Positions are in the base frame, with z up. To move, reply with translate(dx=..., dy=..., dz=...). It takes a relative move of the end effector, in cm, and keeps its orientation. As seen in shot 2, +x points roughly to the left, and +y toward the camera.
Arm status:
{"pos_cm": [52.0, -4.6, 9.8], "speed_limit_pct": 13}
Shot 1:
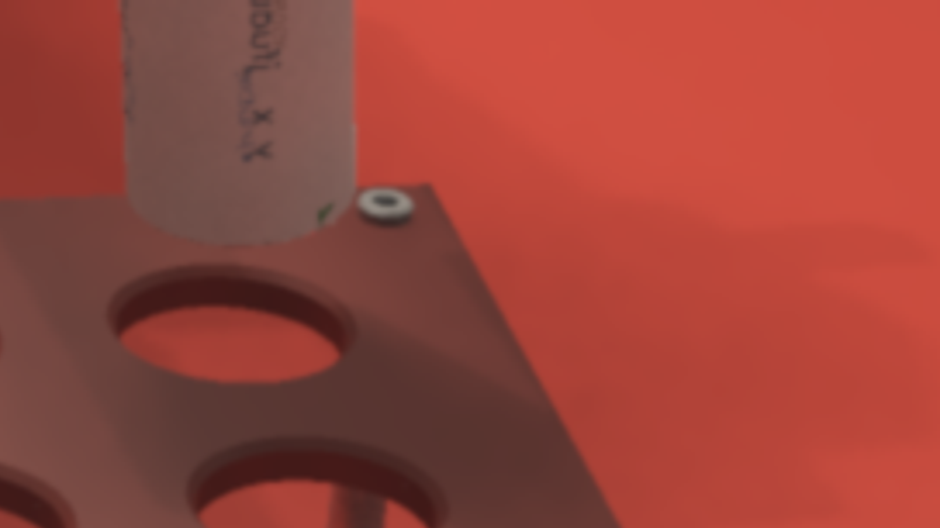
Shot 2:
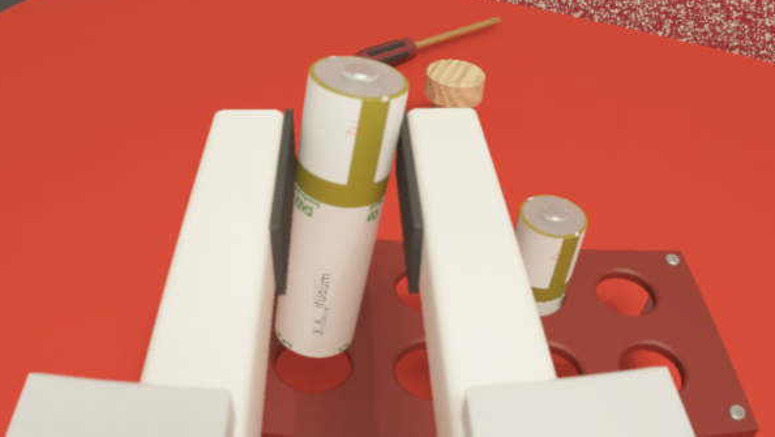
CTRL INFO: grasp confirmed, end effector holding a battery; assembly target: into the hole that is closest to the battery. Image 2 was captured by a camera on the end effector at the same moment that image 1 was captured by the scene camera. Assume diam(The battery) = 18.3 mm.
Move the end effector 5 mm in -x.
translate(dx=-0.5, dy=0.0, dz=0.0)
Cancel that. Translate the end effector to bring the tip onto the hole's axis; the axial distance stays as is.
translate(dx=0.0, dy=0.0, dz=0.0)
